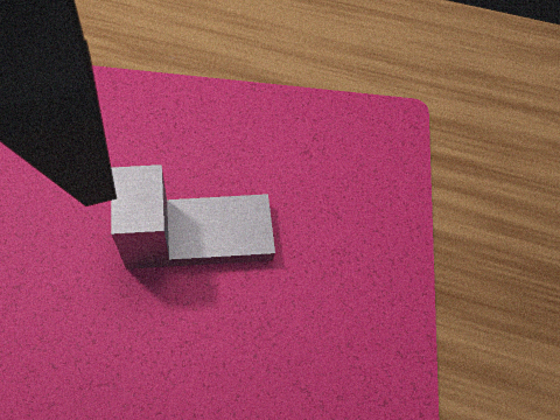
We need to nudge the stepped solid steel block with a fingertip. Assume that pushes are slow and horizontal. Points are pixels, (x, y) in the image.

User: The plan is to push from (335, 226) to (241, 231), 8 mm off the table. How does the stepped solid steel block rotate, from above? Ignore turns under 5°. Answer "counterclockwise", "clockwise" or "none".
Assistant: none
